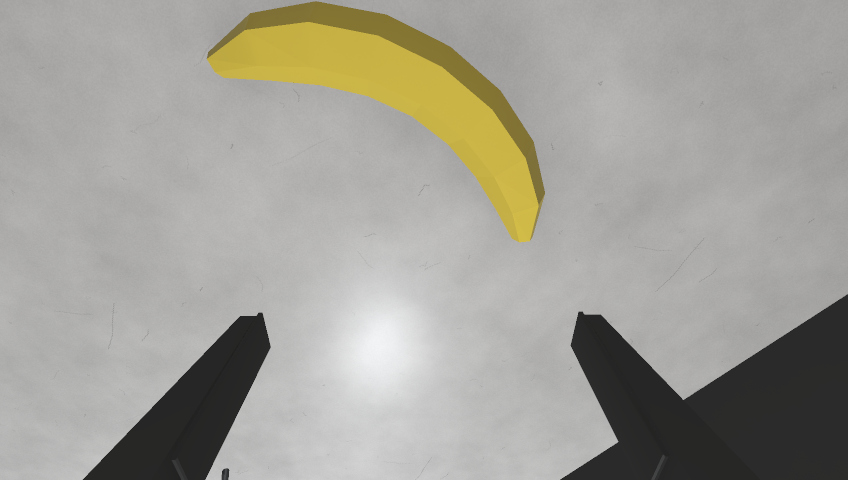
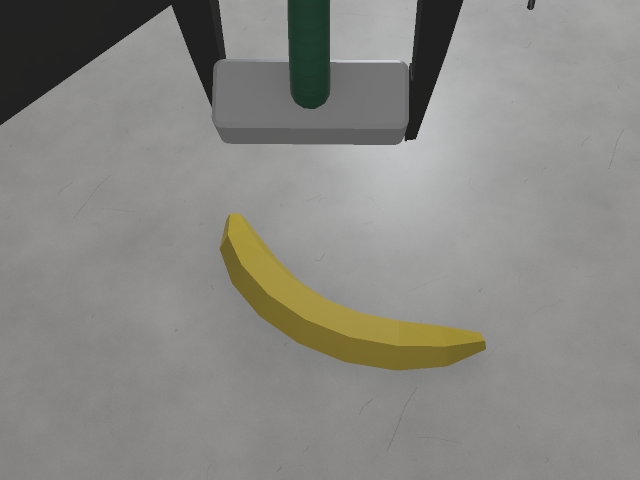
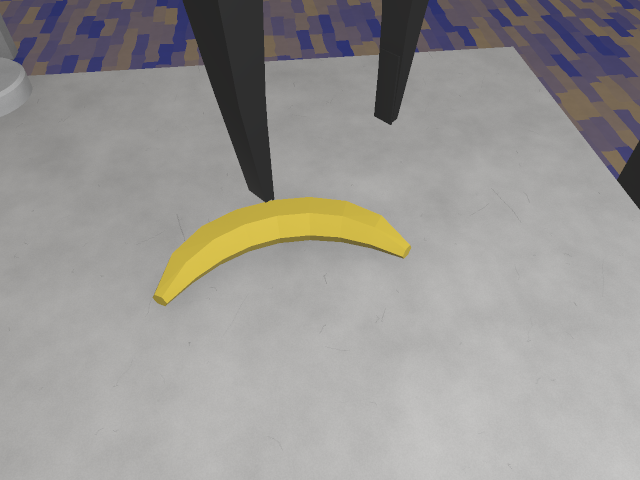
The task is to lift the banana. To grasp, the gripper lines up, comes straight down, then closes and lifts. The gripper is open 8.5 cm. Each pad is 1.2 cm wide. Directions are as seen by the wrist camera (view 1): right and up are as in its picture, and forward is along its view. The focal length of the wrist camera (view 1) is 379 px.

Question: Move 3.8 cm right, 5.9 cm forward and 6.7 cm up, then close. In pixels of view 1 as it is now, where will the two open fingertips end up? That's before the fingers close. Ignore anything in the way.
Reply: (411, 142) and (607, 142)

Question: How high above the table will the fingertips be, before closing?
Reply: 2.5 cm

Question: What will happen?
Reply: It slips out of the fingers as they lift.

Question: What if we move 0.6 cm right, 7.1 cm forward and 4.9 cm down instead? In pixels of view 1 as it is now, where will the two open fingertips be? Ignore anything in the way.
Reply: (344, 400) and (527, 399)

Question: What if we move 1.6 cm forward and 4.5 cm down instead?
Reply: (288, 459) and (554, 457)
